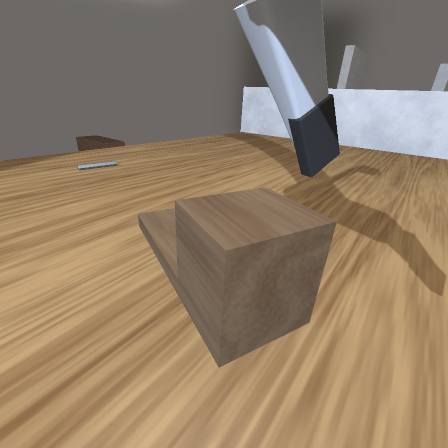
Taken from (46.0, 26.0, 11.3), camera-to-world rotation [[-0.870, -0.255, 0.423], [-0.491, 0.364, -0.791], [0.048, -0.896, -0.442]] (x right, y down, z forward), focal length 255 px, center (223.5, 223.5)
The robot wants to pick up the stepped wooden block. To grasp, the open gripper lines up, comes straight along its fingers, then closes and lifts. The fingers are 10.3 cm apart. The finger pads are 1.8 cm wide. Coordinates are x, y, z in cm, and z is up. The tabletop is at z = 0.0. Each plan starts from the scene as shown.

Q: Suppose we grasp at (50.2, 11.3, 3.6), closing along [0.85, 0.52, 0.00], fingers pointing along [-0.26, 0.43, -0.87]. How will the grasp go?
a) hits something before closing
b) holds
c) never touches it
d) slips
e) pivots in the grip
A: d

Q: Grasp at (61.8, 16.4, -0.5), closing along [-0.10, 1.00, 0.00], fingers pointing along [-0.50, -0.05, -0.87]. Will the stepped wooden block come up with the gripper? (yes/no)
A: no

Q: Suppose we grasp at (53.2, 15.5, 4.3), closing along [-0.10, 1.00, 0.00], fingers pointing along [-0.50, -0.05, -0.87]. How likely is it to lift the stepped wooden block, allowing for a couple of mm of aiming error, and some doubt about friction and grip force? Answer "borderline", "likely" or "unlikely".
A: unlikely

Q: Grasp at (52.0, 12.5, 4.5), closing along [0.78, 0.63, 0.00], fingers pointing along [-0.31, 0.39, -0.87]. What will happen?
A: It slips out as the fingers close.

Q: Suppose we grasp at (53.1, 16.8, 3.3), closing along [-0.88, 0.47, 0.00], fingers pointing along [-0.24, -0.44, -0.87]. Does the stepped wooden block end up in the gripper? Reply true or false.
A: true
